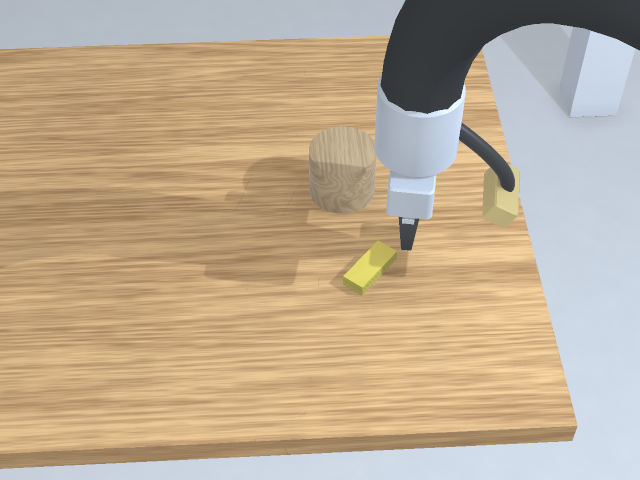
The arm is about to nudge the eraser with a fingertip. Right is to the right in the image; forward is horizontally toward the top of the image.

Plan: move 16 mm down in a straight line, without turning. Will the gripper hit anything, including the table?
Yes
